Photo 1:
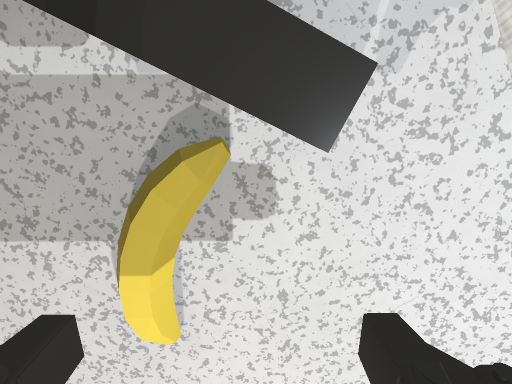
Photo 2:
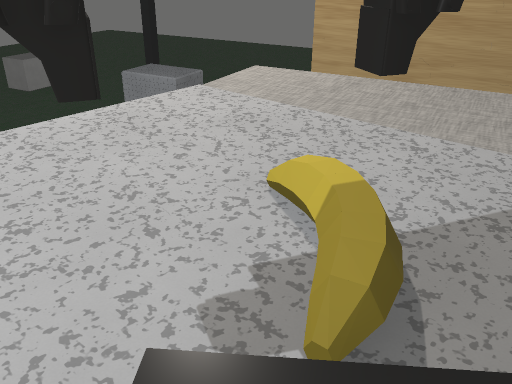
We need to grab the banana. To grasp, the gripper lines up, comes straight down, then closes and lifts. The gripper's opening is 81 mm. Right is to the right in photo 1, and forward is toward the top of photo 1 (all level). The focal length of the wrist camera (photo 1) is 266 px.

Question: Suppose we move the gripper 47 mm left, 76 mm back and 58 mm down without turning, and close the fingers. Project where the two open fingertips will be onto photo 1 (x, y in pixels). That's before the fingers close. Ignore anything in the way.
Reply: (87, 360) and (227, 359)

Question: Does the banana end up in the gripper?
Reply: No
